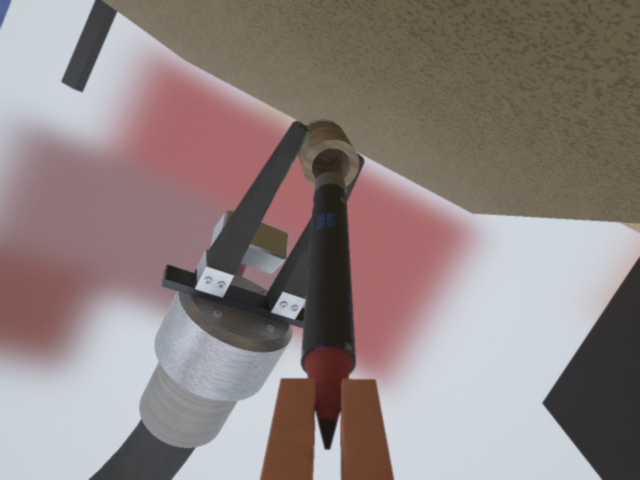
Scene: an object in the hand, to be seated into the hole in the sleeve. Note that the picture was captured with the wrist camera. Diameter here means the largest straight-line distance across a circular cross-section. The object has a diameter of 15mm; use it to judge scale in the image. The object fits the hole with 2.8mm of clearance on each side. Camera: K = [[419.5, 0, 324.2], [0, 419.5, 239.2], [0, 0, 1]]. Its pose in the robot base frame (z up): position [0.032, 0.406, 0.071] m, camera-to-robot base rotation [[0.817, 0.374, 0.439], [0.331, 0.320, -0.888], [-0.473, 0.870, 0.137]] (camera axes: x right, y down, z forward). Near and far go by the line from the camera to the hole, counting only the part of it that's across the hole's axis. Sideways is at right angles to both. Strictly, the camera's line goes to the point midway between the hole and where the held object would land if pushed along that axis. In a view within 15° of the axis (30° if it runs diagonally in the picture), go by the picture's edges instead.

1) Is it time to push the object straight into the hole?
No. Swing the object's tail end 10 deg right and 4 deg to the far side, pivoting on its leading end. Shift the object 4.1 mm right and 4.2 mm to the far side. Then slide it straight in.

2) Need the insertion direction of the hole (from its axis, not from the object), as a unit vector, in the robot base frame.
[0.00, -0.95, -0.30]

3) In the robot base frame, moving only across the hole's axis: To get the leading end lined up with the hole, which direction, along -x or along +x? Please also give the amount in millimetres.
+x, 5.8 mm

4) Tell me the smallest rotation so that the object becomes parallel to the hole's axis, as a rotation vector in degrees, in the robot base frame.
[-6, 3, -9]

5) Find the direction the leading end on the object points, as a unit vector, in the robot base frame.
[0.16, -0.91, -0.39]

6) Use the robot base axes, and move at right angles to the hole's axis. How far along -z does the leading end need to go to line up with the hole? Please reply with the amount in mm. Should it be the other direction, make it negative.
0.9
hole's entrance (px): (331, 166)
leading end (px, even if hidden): (330, 185)
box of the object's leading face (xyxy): [316, 172, 343, 197]
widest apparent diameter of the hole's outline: 40 px
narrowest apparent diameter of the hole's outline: 35 px
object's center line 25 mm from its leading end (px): (329, 212)
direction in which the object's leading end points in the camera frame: [0.02, -0.57, 0.82]
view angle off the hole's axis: 27 deg
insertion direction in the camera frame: [-0.17, -0.57, 0.81]
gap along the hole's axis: 24.8 mm
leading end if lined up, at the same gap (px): (341, 189)
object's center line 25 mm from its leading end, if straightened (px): (341, 212)
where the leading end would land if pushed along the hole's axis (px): (321, 163)
